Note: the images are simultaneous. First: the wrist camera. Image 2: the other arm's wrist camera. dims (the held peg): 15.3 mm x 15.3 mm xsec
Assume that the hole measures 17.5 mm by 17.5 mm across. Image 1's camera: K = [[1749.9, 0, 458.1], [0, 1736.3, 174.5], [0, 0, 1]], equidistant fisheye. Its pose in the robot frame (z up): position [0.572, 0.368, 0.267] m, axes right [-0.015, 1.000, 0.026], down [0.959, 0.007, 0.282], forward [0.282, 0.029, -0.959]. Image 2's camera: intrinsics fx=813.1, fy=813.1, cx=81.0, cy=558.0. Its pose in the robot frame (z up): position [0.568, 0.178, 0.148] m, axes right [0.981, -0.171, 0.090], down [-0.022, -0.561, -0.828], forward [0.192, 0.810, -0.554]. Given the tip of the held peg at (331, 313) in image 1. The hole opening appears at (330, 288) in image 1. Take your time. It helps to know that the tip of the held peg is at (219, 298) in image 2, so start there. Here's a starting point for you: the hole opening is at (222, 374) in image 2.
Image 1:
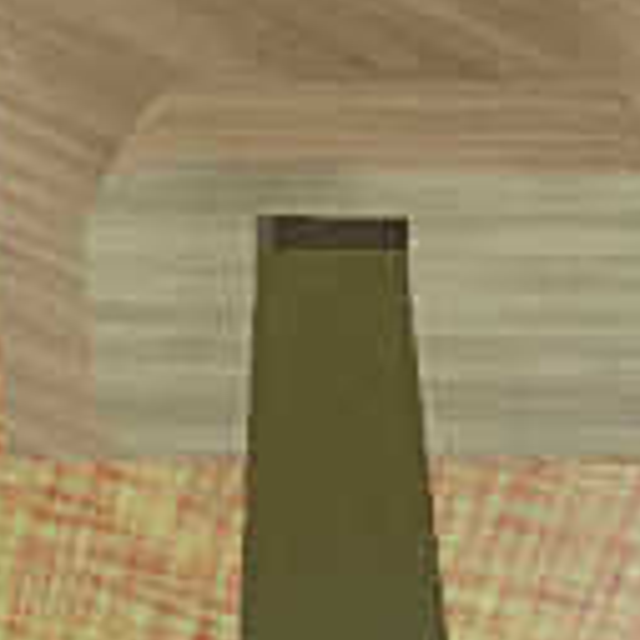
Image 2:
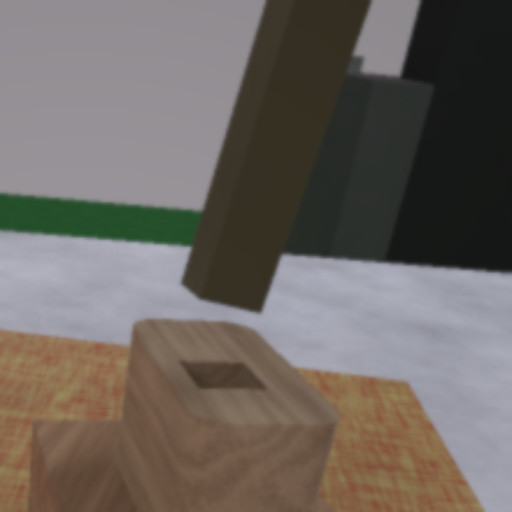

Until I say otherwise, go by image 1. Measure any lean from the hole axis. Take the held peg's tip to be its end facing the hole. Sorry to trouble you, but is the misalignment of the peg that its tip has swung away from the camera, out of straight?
No
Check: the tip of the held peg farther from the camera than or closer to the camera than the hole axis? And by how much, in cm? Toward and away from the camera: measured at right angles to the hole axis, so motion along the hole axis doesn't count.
Closer, 0.39 cm
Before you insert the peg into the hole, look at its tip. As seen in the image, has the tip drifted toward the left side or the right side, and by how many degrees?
The left side, 4.3 degrees
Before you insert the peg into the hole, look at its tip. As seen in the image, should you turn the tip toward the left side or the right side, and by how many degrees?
The right side, 4.3 degrees
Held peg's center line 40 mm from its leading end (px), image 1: (338, 551)
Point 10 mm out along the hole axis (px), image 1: (326, 319)
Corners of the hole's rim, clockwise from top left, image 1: (253, 215), (407, 216), (406, 358), (256, 357)
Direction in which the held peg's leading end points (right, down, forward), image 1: [-0.08, -0.44, 0.89]
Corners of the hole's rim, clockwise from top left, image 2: (178, 361), (243, 362), (268, 389), (198, 388)
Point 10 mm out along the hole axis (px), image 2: (230, 335)
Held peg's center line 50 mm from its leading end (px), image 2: (299, 54)
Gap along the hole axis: 1.83 cm
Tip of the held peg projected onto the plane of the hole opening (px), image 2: (206, 373)
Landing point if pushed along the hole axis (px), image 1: (338, 256)
